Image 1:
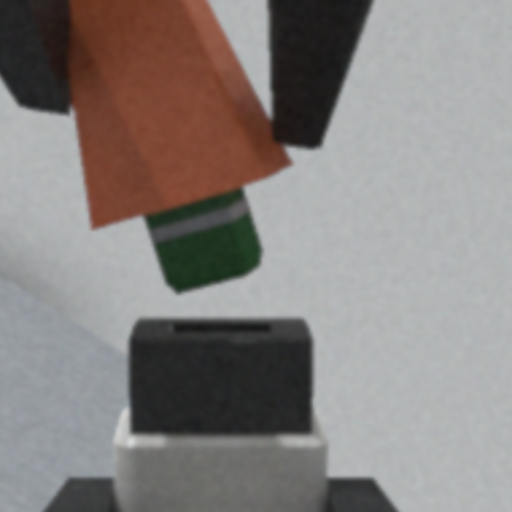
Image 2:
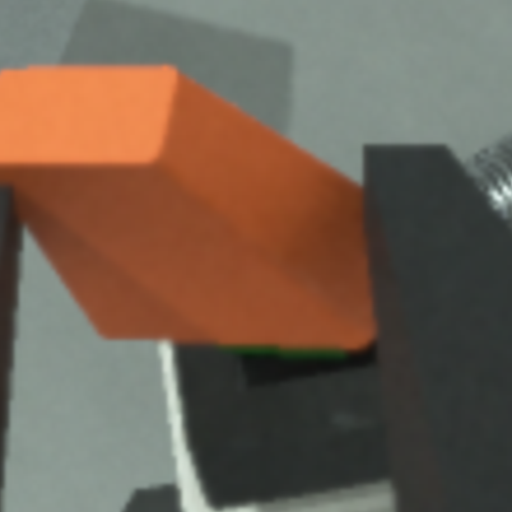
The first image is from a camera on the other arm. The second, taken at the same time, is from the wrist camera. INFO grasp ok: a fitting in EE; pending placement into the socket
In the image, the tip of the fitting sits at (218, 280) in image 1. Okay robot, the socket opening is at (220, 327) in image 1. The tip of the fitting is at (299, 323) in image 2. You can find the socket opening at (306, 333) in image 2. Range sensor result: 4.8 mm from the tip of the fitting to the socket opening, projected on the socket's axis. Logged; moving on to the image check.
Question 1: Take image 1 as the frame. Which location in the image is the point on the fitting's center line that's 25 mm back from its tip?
(135, 22)
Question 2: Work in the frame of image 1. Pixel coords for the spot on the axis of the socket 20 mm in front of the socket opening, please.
(220, 117)
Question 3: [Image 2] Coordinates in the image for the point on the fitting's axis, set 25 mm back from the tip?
(114, 151)
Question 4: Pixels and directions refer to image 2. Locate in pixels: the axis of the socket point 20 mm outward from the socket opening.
(270, 176)
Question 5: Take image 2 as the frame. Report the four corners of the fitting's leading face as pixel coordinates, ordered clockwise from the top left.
(254, 289), (358, 292), (346, 357), (240, 353)
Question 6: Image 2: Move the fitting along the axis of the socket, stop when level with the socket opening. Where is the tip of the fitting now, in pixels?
(307, 357)
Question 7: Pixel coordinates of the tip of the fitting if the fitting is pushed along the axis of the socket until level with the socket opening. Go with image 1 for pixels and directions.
(218, 330)
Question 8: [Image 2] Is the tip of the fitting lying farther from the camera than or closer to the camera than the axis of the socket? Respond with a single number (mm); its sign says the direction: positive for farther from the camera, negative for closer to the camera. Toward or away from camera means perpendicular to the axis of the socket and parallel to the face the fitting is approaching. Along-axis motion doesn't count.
-1.7
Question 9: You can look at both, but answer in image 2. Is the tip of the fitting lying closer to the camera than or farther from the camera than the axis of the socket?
closer
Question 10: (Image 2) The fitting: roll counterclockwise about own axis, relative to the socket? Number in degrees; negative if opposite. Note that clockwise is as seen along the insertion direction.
-21
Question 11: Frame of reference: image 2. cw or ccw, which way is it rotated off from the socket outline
cw
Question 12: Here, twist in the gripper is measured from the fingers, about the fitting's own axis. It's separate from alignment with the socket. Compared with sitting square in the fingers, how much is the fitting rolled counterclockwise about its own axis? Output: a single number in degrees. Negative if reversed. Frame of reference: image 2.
-14
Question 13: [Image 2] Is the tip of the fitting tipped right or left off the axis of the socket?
right
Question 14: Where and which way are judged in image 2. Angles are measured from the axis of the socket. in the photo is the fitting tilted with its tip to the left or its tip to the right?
right
